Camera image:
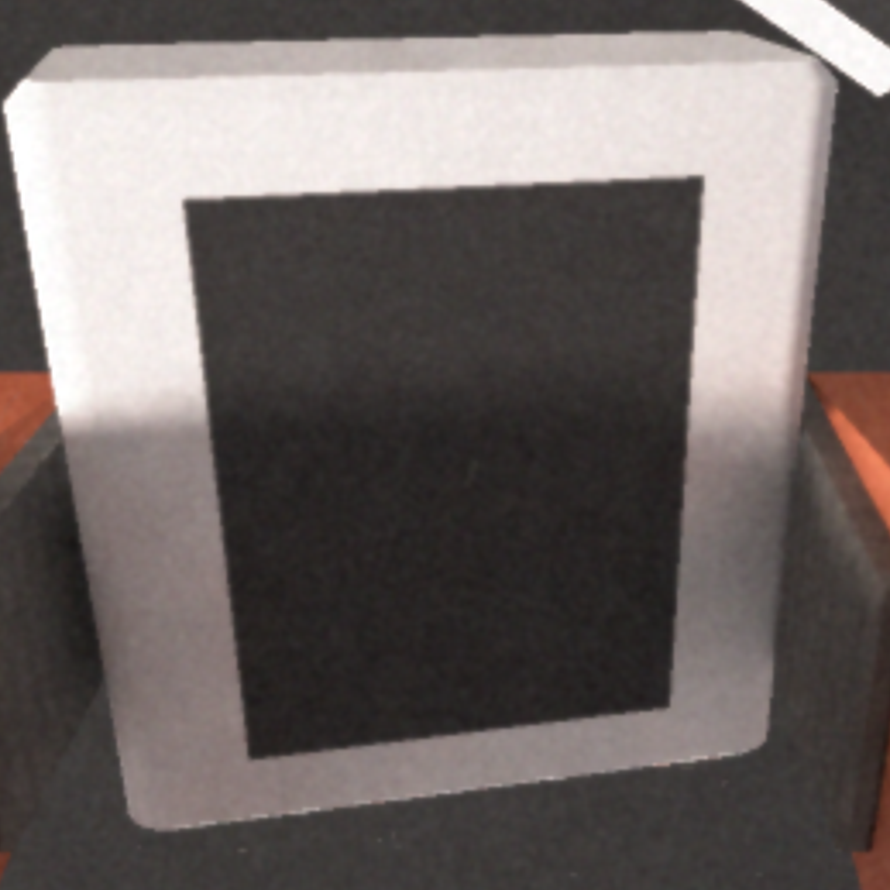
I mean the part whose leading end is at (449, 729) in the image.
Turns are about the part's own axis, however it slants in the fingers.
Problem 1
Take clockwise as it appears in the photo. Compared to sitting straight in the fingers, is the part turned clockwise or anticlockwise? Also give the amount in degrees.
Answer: Anticlockwise, 12°
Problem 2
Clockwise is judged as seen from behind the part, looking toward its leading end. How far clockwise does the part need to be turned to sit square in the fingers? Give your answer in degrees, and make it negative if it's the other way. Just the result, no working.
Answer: 12
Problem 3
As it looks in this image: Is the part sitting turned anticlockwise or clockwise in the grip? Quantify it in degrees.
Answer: Anticlockwise, 12°
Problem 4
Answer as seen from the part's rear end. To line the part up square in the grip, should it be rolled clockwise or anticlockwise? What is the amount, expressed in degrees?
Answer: Clockwise, 12°
